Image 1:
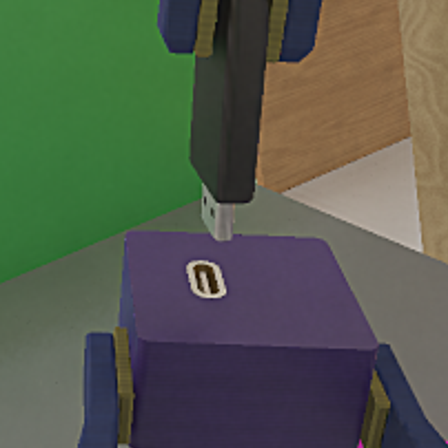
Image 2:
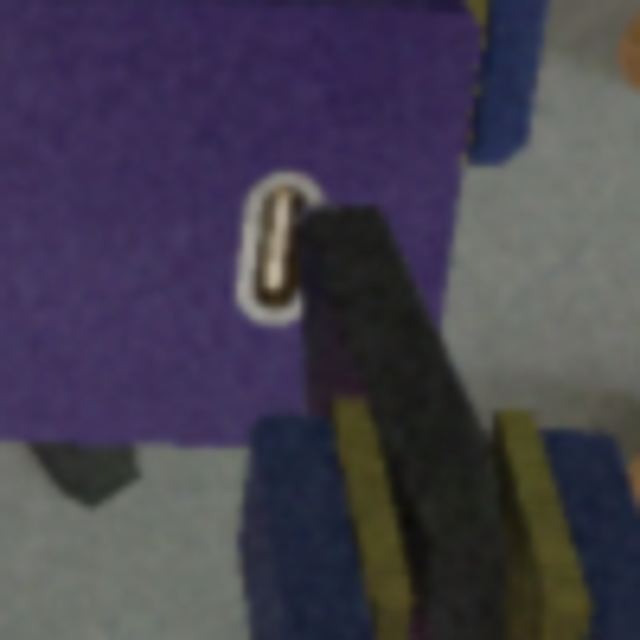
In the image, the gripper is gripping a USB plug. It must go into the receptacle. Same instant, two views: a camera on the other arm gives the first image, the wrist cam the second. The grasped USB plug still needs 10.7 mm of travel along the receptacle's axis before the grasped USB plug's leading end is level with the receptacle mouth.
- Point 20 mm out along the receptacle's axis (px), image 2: x=329, y=417
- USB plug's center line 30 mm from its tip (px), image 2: x=437, y=552
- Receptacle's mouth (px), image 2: x=280, y=248

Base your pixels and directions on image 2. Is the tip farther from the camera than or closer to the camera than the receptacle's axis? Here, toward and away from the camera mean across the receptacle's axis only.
Closer

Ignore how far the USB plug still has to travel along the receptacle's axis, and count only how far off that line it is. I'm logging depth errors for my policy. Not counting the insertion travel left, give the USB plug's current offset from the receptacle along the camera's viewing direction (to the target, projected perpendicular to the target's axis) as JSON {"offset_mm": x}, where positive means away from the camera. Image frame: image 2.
{"offset_mm": -4.5}
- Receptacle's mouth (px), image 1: x=205, y=279
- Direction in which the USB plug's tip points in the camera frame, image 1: [-0.01, 0.91, 0.40]

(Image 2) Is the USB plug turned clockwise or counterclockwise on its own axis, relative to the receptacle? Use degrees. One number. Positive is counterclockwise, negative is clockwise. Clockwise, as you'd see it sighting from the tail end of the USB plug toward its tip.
8

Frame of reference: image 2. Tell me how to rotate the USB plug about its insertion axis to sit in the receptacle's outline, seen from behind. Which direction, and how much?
Clockwise, 8 degrees
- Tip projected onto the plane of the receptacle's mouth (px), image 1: x=208, y=296
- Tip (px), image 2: x=320, y=261
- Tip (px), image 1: x=216, y=228
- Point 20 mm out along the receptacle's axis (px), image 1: x=221, y=150
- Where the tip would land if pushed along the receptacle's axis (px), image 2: x=293, y=178

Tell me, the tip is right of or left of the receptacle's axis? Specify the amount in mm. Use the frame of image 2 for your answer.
Right, 2.1 mm

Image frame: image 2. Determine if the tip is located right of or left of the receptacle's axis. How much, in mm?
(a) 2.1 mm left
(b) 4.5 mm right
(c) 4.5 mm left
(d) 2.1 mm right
d

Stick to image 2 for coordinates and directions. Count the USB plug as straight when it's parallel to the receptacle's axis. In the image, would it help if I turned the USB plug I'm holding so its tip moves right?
Yes
